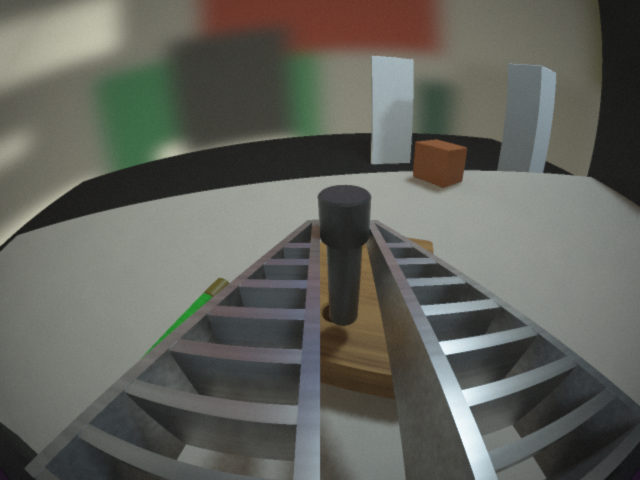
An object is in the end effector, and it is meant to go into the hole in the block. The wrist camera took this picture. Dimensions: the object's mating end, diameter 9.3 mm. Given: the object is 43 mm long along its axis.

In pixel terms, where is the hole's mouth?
[334, 311]
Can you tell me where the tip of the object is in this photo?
[343, 317]
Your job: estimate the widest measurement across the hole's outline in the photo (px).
26
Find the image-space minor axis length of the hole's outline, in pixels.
19
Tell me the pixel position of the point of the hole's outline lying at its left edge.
[321, 311]
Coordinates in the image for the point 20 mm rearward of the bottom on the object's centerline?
[344, 270]
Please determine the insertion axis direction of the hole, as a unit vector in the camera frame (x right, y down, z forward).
[0.05, 0.84, 0.53]
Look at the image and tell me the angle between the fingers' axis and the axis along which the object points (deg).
87
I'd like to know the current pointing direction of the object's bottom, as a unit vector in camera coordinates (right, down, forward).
[0.05, 0.84, 0.54]
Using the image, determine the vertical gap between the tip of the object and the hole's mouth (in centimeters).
0.61
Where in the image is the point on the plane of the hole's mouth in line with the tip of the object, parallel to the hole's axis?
[343, 328]
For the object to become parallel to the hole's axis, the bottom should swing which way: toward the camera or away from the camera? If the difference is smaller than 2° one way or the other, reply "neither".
neither
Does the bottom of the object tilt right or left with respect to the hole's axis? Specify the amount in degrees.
0°
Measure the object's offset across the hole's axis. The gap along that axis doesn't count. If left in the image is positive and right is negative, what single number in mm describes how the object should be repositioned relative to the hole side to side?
+3.0 mm
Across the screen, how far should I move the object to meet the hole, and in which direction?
3.0 mm to the left
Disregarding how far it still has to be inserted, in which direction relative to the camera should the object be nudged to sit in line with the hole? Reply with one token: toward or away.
away
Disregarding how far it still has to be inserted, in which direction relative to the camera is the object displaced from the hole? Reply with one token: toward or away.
toward
